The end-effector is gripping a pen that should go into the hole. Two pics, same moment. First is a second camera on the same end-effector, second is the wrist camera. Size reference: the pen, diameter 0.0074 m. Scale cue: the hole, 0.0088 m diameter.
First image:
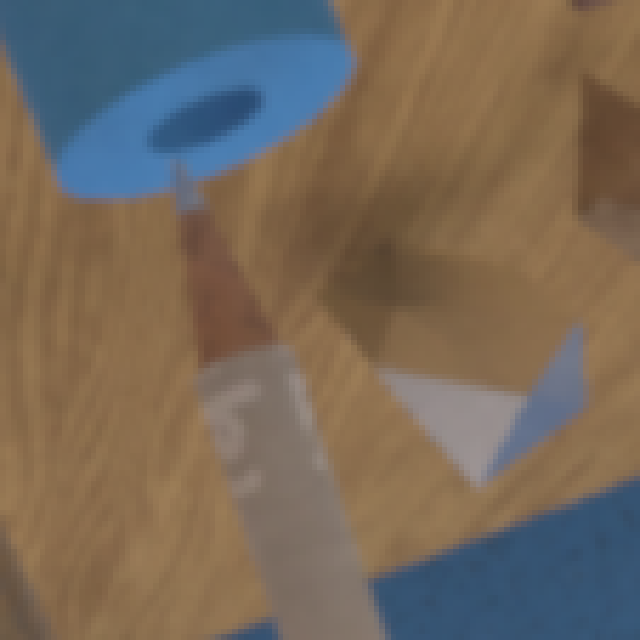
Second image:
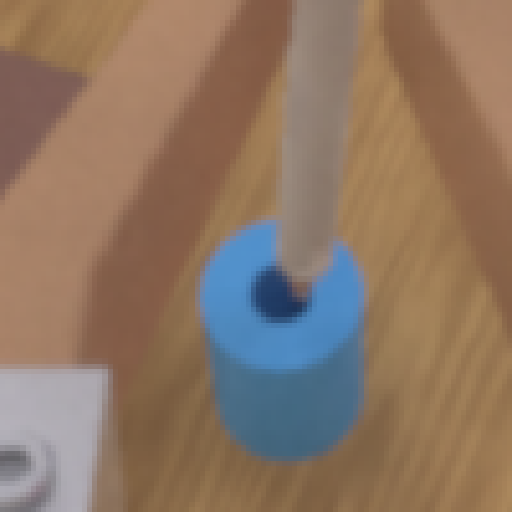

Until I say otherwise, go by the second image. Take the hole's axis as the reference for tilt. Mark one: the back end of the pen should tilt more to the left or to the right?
left

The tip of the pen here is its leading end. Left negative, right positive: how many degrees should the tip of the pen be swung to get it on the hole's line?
3.6°

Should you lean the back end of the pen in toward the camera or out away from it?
away

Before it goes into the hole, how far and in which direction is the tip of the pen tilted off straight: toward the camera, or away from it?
2.5° away from the camera

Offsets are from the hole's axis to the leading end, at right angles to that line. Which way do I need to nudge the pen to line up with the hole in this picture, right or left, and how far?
Left, 2.5 mm

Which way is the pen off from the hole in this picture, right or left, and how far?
Right, 2.5 mm

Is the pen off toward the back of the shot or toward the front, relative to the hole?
Toward the front

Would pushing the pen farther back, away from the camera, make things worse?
No

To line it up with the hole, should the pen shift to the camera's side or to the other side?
the other side
